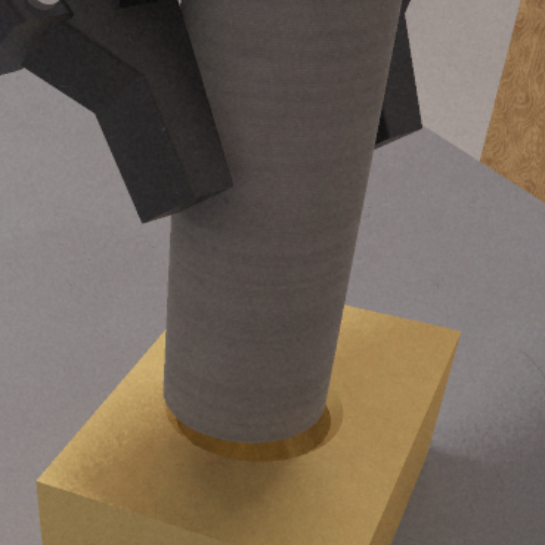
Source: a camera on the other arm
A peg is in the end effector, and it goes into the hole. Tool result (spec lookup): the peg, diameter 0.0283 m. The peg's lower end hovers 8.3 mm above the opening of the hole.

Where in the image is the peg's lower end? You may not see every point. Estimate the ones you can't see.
x=243, y=393
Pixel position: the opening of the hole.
x=253, y=405
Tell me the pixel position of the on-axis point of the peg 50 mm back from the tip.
x=278, y=93
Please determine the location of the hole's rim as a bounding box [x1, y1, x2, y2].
[175, 362, 331, 454]
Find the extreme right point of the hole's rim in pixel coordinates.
x=332, y=412
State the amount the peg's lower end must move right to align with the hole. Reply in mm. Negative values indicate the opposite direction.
1.9
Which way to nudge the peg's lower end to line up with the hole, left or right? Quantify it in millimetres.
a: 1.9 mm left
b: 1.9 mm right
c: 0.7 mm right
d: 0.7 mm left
b
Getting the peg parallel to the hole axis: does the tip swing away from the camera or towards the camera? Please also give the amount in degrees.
Away, 1°
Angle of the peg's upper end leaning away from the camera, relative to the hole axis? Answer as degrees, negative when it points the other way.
1
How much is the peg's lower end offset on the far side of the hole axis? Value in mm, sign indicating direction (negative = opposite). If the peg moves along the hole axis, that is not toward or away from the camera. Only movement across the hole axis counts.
-8.3
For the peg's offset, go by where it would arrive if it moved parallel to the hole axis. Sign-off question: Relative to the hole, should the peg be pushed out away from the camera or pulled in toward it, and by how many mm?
Out away from the camera, 8.3 mm
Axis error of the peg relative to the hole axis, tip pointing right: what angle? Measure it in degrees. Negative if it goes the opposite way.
-1
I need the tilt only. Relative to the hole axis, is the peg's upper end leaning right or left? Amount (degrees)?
Right, 1°
